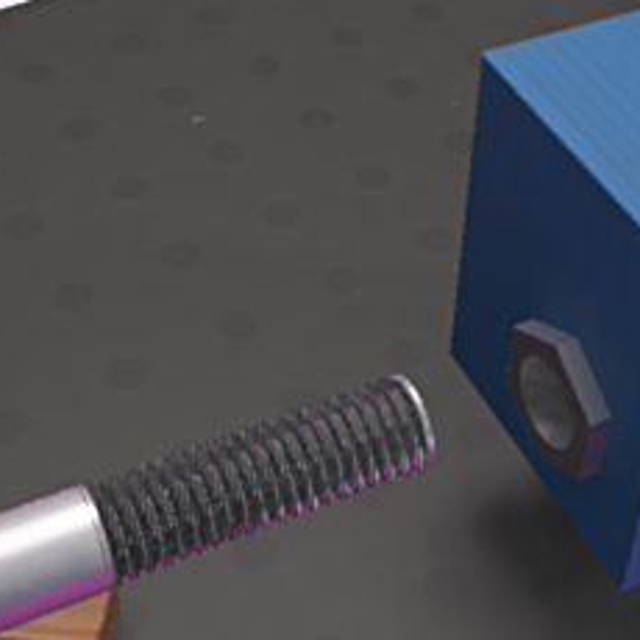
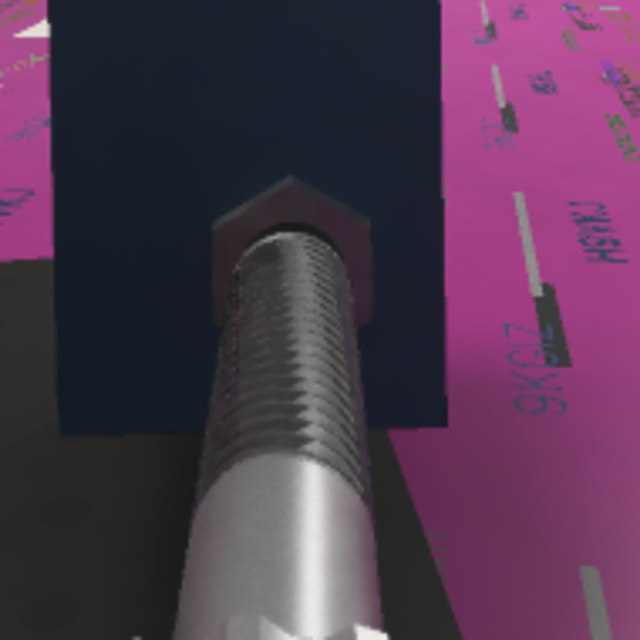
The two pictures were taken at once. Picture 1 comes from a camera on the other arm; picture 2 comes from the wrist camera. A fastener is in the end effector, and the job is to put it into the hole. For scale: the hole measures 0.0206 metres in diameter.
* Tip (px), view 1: (412, 420)
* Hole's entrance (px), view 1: (545, 402)
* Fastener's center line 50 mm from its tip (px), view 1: (170, 510)
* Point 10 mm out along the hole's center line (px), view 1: (505, 418)
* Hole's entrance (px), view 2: (292, 275)
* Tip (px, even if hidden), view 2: (290, 290)
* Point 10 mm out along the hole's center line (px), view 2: (292, 297)
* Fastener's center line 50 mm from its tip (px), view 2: (284, 467)
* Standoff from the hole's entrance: 33 mm
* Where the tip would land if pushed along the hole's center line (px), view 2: (291, 218)
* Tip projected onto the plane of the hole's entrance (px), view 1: (551, 367)
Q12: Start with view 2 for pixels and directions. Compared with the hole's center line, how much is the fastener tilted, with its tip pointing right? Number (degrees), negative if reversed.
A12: 0.6
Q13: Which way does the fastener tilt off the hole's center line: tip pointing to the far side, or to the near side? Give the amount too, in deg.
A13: Far side, 0.2 deg
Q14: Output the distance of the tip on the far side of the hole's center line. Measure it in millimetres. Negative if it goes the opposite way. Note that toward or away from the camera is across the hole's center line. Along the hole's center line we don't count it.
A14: -11
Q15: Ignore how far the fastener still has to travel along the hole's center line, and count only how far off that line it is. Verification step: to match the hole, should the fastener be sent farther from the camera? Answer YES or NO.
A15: YES
